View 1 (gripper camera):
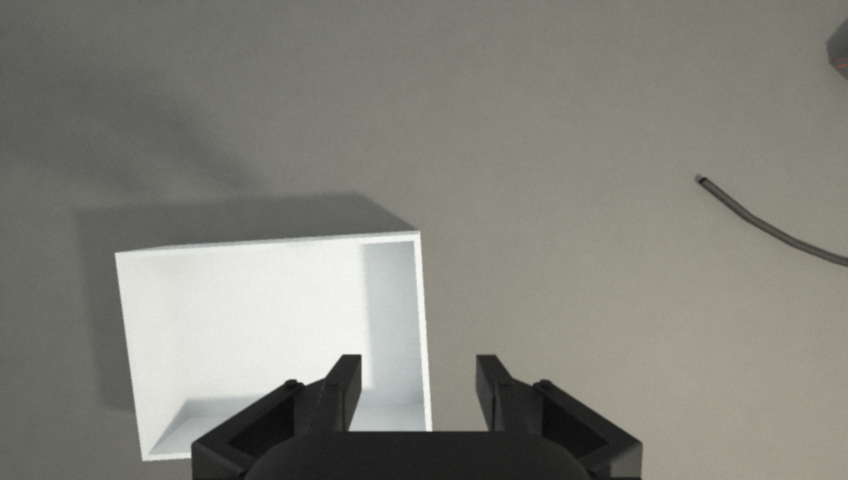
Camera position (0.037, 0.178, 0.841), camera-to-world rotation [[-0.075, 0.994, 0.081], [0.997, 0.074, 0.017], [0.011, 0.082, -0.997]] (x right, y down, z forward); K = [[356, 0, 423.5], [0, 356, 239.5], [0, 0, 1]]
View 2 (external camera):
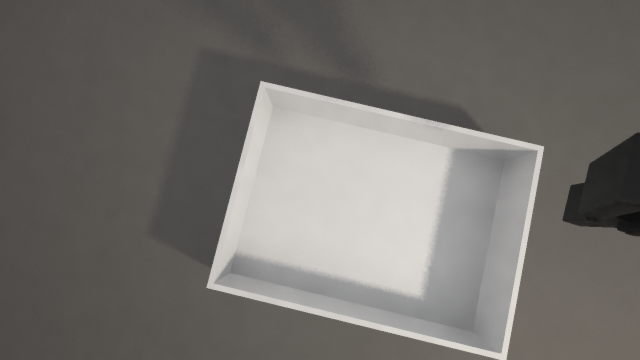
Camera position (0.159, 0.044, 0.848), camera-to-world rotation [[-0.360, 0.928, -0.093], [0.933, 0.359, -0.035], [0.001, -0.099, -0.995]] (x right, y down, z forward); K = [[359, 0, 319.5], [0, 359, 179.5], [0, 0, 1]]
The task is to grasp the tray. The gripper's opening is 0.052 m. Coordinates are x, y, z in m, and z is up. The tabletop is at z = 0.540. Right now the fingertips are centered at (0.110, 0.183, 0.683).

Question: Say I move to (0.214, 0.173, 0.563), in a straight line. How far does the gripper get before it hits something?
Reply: About 0.136 m

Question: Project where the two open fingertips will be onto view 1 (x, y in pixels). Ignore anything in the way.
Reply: (365, 427) and (429, 427)

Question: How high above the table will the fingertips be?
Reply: 0.023 m

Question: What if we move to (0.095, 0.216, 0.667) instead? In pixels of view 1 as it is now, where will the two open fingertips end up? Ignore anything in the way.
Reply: (435, 331) and (539, 332)

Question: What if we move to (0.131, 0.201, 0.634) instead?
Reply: (403, 370) and (490, 370)
